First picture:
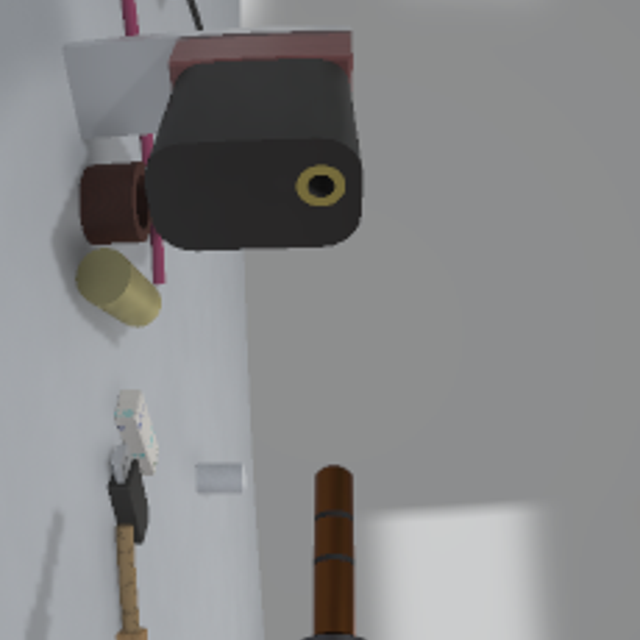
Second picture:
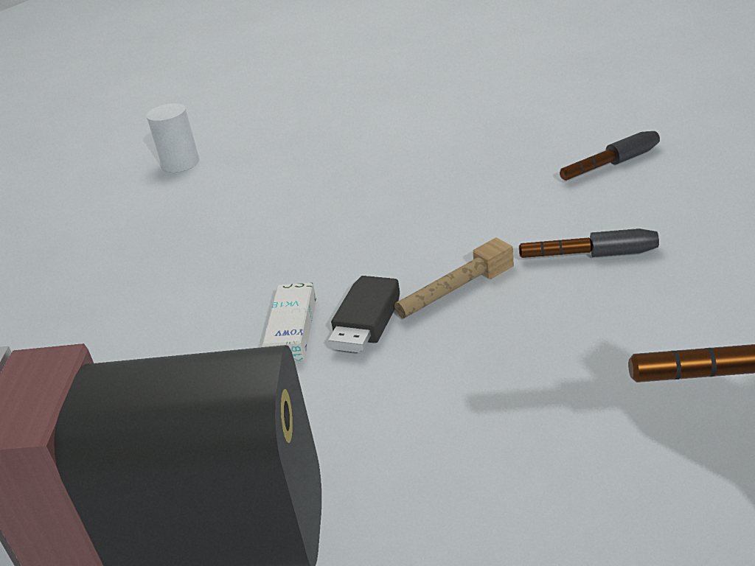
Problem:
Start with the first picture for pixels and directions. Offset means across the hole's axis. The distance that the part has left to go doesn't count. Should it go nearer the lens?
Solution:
Yes

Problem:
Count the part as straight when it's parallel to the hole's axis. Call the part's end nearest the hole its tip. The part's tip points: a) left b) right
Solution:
b

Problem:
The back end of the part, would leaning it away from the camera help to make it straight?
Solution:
No

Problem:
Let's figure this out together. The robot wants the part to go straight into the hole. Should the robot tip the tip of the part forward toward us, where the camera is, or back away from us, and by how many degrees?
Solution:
Back away from us, 2 degrees.

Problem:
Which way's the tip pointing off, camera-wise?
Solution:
Toward the camera.
